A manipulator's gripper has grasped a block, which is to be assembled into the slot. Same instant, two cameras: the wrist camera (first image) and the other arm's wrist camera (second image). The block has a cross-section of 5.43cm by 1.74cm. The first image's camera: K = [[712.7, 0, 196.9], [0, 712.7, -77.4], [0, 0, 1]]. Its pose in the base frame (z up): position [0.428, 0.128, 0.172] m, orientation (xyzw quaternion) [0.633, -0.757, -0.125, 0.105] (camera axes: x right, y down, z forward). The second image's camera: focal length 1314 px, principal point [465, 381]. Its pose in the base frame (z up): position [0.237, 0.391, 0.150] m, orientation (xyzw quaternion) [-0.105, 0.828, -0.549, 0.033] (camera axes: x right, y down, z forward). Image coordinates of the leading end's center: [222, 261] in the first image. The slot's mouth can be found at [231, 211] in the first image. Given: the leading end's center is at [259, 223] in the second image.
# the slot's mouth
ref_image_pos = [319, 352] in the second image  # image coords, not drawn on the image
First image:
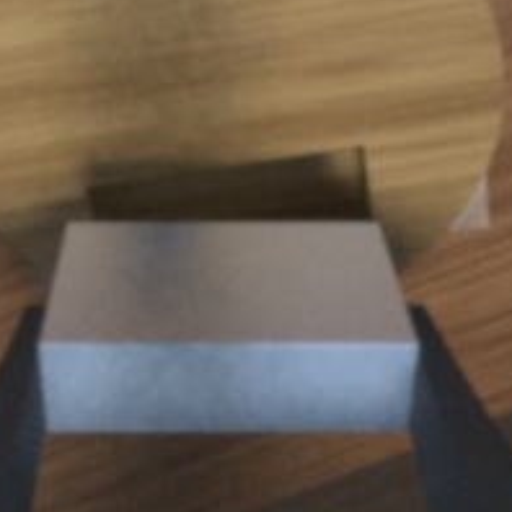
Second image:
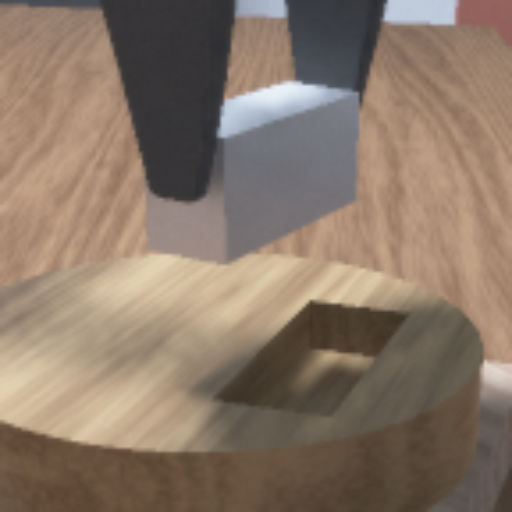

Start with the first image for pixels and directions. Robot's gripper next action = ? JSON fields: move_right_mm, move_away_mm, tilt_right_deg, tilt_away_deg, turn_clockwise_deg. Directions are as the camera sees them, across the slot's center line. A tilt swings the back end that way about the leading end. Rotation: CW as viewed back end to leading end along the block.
{"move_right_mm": 2.4, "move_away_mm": 13.0, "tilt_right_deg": 0, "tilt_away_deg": 0, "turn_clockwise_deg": -10}
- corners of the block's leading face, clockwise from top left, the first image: [68, 222], [377, 222], [369, 299], [73, 299]
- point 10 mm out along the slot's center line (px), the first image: [234, 245]
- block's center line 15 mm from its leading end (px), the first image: [225, 334]
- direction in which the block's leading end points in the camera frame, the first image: [0.00, -0.32, 0.95]
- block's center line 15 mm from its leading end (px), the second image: [259, 152]
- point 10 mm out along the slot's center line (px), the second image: [320, 309]
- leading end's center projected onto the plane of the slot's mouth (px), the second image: [259, 346]
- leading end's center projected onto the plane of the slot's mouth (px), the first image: [218, 163]
